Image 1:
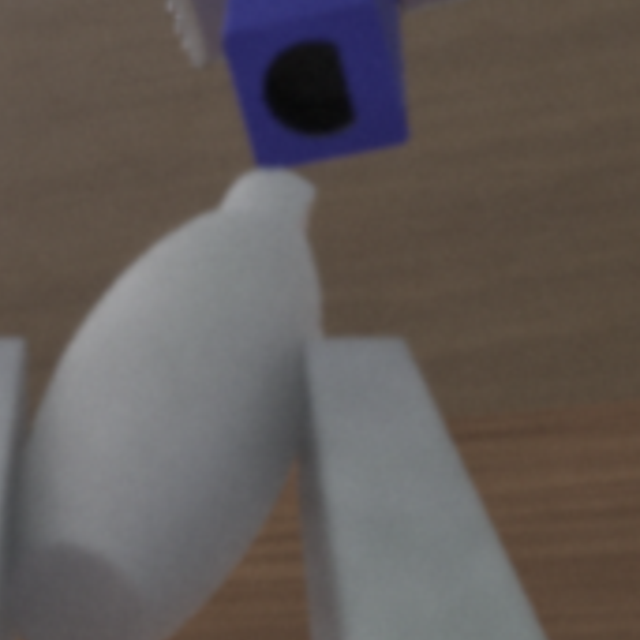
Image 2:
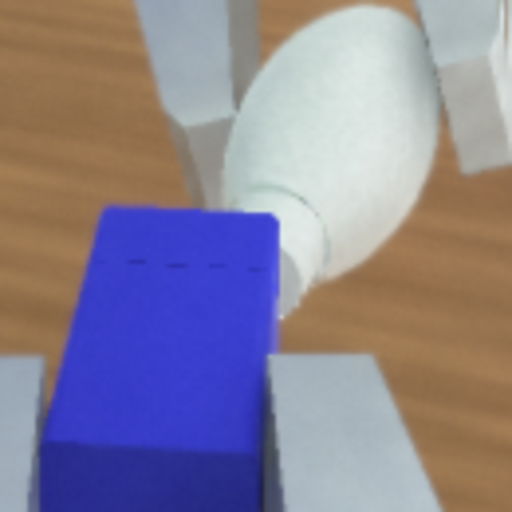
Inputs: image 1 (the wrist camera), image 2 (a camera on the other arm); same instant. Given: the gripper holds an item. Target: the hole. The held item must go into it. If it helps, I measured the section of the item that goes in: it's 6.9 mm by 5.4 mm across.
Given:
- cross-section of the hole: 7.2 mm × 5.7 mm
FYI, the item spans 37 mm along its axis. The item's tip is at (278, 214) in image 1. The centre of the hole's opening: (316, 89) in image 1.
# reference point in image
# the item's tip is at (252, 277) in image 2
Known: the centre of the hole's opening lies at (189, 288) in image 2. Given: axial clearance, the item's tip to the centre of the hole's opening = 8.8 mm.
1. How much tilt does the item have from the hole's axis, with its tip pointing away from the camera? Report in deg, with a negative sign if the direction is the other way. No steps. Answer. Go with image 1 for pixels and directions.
-3
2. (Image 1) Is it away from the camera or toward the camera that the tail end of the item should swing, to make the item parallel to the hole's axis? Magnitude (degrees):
3° toward
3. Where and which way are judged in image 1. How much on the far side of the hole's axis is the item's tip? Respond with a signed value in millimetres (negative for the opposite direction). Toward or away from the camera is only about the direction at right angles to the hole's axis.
5
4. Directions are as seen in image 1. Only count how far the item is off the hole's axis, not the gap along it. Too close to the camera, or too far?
Too far.
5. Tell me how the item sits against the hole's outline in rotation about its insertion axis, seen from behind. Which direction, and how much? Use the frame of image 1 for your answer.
Clockwise, 25 degrees
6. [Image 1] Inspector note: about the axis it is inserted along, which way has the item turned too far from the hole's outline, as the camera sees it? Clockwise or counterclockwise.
clockwise
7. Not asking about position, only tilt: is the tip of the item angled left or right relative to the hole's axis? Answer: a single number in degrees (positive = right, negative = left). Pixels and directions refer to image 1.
13
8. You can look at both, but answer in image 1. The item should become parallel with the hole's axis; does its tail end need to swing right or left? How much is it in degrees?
13° right
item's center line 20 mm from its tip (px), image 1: (185, 397)
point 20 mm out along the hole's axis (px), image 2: (214, 140)
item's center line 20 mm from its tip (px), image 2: (332, 143)
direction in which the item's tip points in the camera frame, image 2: [-0.33, 0.31, -0.89]
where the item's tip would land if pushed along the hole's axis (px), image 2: (244, 351)
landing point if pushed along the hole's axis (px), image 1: (282, 152)
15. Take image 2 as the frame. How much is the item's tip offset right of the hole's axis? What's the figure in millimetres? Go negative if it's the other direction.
4
